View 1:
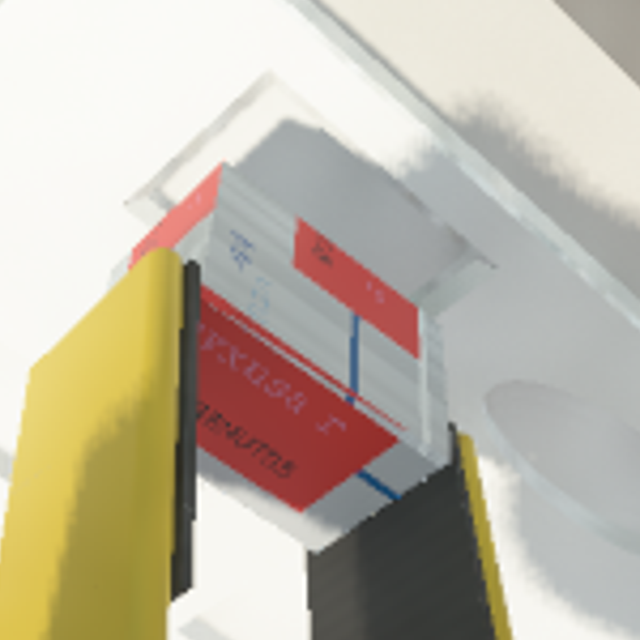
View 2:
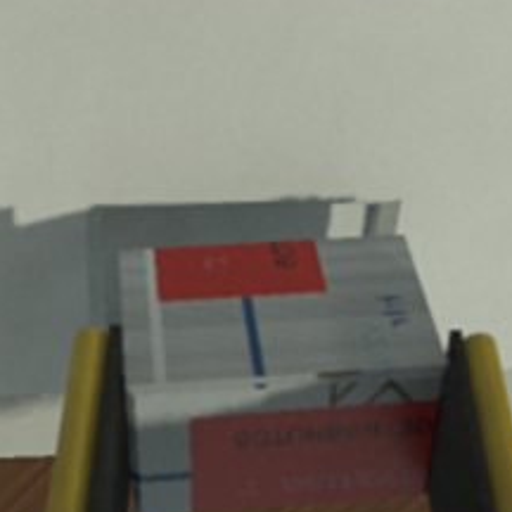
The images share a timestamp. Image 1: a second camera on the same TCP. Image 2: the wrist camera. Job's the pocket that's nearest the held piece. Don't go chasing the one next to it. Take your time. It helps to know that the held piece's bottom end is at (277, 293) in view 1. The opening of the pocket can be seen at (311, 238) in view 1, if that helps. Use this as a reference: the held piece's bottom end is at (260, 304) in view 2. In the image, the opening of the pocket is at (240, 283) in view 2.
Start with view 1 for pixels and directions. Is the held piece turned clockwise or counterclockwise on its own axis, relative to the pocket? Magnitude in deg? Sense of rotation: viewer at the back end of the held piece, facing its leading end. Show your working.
Across its leading end, its midline runs from (172, 216) to (375, 365)
Matched to the pocket, that would run from (175, 212) to (371, 367)
So it's rolled about 2° counterclockwise
Final answer: 2° counterclockwise

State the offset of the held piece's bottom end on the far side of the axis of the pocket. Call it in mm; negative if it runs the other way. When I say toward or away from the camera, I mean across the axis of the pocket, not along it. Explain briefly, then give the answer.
View 1: leading end at (277, 293), pocket at (311, 238)
View 2: leading end at (260, 304), pocket at (240, 283)
Let g be the gap along the axis, d the offset away from view 1's camera, and s the offset to the right in view 1
s ≈ -3.6 mm
In view 1 it looks 6.5 mm out along the axis: 0.58 g + 0.82 d + 0.02 s = 6.5
In view 2 it looks 2.8 mm out along the axis: 0.66 g - 0.64 d + 0.4 s = 2.8
Solving: g = 8.4 mm, d = 2.1 mm
Final answer: 2.1
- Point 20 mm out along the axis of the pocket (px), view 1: (306, 346)
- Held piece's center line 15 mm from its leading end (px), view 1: (268, 380)
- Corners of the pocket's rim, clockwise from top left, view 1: (144, 206), (269, 91), (477, 269), (347, 364)
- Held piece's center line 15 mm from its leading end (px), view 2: (276, 393)
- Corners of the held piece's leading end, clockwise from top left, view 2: (126, 251), (395, 235), (381, 351), (133, 368)
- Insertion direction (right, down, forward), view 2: [-0.11, -0.64, 0.76]
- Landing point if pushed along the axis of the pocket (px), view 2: (253, 258)
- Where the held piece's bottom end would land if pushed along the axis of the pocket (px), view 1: (280, 250)

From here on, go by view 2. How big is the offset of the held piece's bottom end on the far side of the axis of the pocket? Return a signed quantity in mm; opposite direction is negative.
-3.6

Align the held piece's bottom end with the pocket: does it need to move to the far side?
Yes
